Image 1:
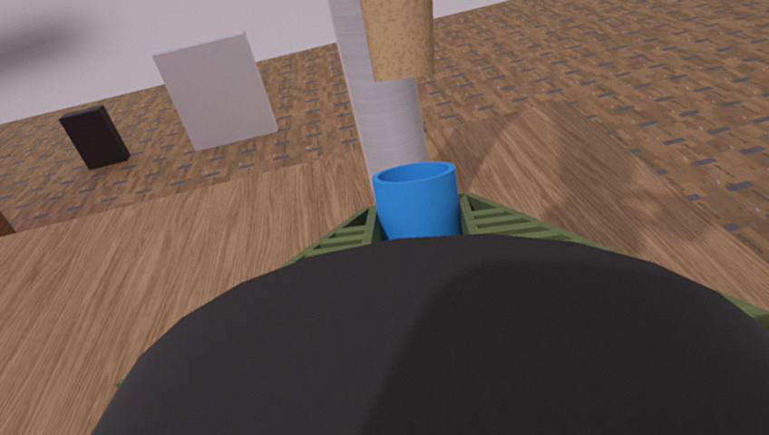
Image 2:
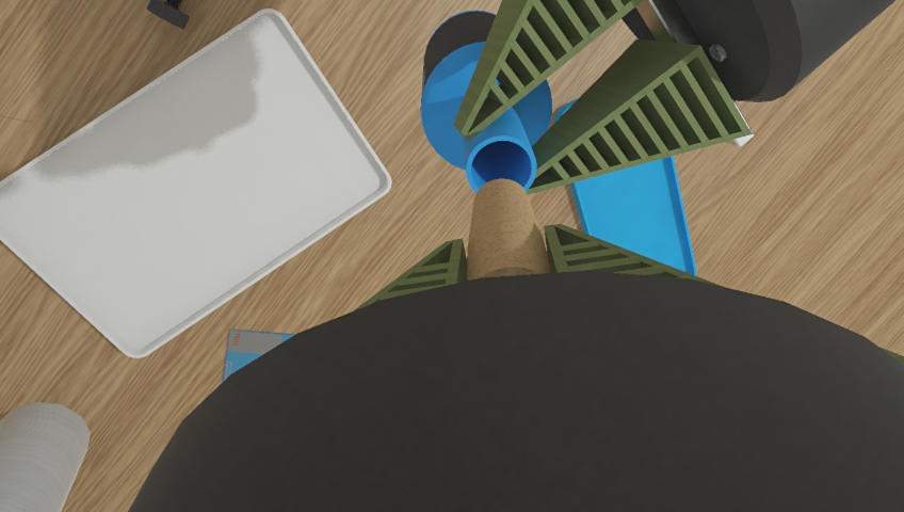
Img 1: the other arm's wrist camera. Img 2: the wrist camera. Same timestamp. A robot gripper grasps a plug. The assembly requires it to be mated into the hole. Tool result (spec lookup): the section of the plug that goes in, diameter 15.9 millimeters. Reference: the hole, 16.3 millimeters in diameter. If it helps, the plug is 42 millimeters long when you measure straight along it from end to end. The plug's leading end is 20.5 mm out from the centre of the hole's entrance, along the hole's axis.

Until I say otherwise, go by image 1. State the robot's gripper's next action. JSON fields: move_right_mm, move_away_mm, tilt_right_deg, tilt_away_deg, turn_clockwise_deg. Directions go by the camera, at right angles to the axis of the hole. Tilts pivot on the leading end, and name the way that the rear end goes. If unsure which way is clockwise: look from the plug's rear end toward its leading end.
{"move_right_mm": -1.0, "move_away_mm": -1.8, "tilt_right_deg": -2, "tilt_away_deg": -2, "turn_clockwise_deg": 0}
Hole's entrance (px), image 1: (412, 171)
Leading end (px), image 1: (404, 78)
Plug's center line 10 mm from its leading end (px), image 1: (399, 29)
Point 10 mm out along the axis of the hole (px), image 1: (406, 128)
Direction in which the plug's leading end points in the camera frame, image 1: [0.12, 0.96, 0.26]
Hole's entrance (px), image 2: (501, 169)
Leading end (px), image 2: (501, 204)
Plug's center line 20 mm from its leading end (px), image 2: (505, 246)
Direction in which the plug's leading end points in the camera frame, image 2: [0.02, -0.51, 0.86]
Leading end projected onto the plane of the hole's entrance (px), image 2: (493, 171)
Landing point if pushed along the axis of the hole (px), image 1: (417, 169)
